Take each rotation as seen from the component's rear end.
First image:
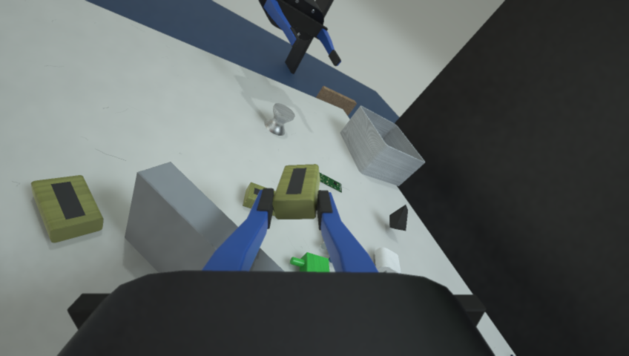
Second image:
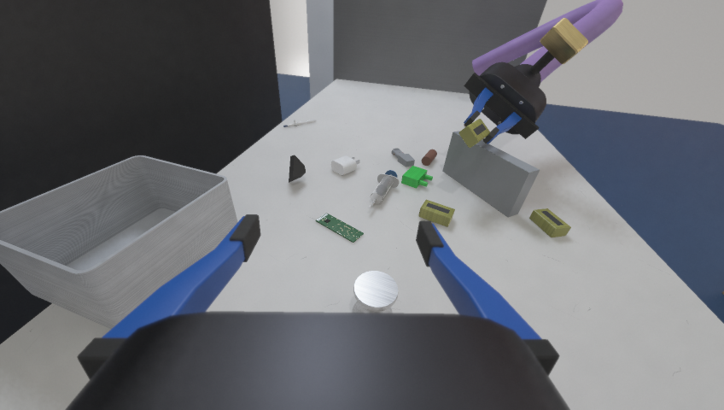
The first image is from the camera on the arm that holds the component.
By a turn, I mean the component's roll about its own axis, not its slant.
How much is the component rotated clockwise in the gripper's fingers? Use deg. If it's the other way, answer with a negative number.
-10
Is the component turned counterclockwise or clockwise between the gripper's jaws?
Counterclockwise
